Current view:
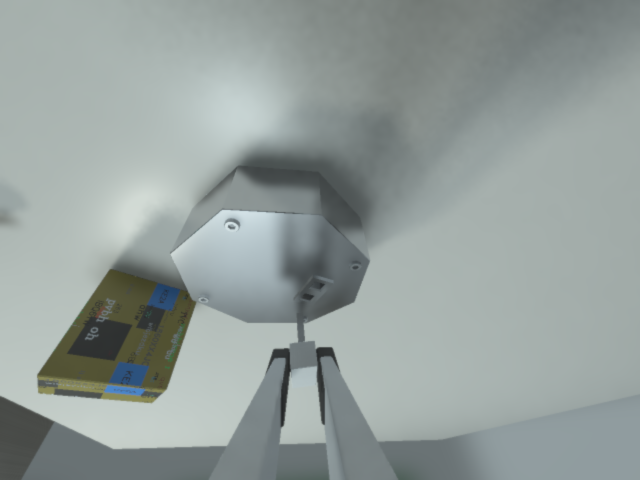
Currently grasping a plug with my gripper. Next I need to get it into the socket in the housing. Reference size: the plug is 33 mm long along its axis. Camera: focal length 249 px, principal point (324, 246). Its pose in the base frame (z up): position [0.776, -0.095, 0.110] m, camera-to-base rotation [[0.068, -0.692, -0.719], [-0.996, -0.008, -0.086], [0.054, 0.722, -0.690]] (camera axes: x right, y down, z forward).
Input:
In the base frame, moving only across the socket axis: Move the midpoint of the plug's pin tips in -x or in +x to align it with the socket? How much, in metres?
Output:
0.026 m +x
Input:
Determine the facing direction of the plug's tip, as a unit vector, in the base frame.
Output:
[-0.07, 0.08, -0.99]
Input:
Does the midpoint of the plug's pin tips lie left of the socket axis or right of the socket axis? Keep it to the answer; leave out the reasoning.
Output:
Left
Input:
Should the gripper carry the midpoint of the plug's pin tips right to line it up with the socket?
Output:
Yes
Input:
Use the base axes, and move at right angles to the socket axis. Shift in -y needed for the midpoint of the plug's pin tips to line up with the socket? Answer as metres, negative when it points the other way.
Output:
0.007
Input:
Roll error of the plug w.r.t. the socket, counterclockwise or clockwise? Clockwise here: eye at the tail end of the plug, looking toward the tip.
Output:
Counterclockwise
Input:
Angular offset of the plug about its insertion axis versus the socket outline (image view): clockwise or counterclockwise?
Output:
counterclockwise
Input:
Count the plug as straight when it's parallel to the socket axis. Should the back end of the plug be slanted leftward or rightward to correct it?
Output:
It should be slanted leftward.
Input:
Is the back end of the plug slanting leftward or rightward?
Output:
It slants rightward.
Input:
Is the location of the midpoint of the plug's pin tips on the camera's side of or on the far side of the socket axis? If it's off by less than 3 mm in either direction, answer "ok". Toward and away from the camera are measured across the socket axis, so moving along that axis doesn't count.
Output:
Far side
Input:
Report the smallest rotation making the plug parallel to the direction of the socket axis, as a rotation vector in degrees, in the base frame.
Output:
[-5, -4, 0]
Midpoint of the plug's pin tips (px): (299, 320)
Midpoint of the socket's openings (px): (312, 292)
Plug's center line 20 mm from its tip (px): (302, 352)
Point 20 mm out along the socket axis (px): (313, 327)
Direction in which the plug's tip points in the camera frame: [-0.14, -0.67, 0.73]
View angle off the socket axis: 56.7°
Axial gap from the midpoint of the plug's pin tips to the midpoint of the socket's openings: 0.003 m
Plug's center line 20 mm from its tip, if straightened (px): (299, 353)
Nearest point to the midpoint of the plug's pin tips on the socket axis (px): (312, 296)
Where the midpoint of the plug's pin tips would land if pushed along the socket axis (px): (299, 316)
